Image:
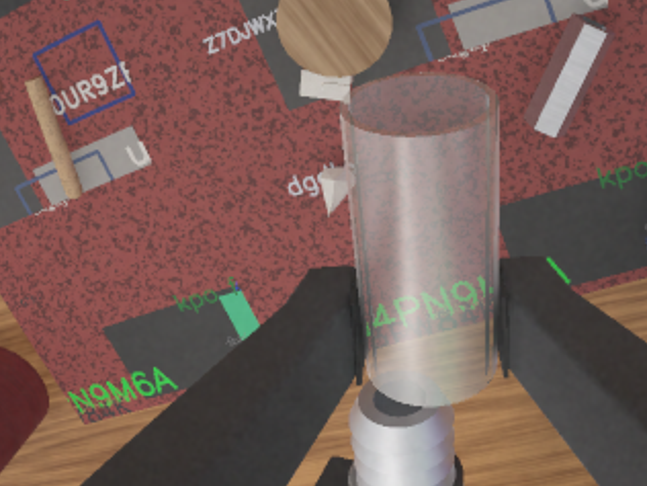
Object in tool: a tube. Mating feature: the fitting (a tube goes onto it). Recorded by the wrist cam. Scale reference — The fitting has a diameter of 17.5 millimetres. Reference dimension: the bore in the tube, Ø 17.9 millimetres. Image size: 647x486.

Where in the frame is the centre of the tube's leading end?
(431,362)

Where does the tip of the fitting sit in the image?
(399,397)

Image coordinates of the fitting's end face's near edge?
(401,427)

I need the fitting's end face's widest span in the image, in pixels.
84

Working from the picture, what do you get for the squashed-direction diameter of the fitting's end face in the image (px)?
57

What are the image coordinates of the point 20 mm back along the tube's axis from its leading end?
(426,255)

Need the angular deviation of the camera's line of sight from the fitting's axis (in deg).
47

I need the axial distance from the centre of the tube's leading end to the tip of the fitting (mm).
8

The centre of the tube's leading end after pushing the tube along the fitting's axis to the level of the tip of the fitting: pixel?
(433,398)

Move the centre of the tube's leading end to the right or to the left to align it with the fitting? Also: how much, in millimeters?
5 mm left

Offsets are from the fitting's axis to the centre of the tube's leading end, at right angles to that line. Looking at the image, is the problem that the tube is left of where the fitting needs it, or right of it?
It's right of it.

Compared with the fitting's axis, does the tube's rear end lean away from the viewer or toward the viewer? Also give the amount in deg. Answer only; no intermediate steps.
0°
